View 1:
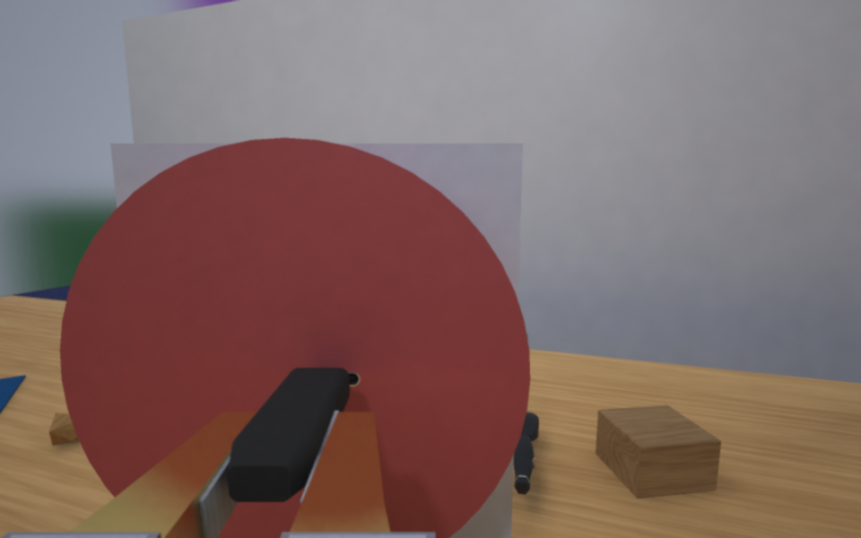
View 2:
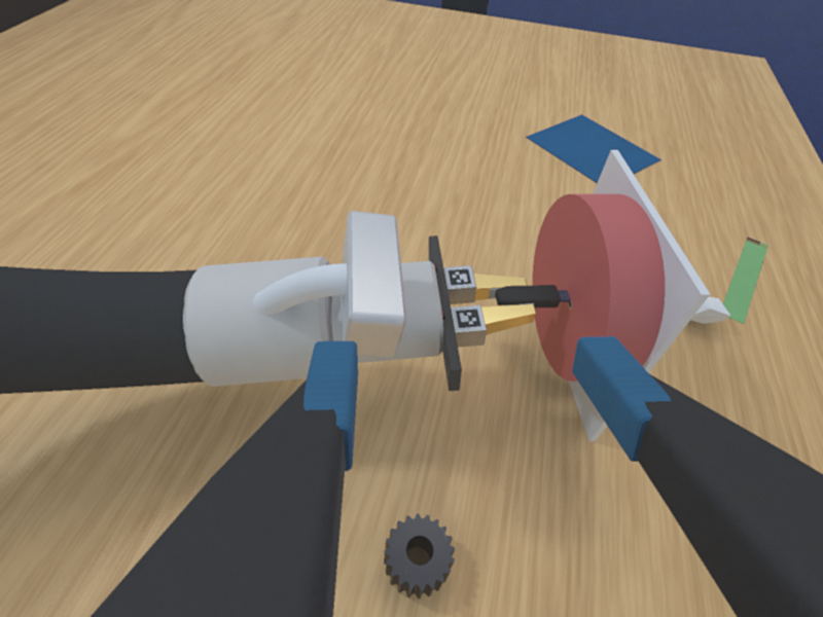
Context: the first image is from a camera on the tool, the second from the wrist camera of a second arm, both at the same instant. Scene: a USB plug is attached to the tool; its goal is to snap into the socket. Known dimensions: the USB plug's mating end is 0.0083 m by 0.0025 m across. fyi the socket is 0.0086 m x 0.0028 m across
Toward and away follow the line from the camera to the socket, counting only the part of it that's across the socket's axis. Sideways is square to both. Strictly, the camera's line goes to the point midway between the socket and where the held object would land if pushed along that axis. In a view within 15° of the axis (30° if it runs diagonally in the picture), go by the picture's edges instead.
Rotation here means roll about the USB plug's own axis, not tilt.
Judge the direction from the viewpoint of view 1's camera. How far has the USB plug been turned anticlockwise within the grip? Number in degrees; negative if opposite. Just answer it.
0
